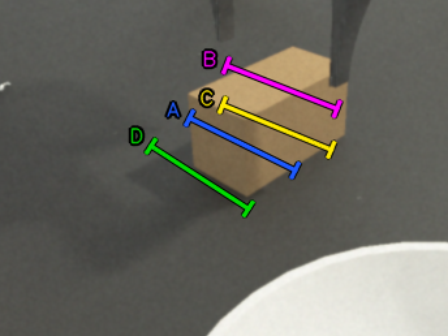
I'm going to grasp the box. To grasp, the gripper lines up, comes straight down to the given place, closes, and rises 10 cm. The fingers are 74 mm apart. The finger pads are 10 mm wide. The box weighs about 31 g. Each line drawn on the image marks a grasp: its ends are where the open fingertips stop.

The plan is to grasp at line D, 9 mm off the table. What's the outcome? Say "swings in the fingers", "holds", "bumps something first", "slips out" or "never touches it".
never touches it
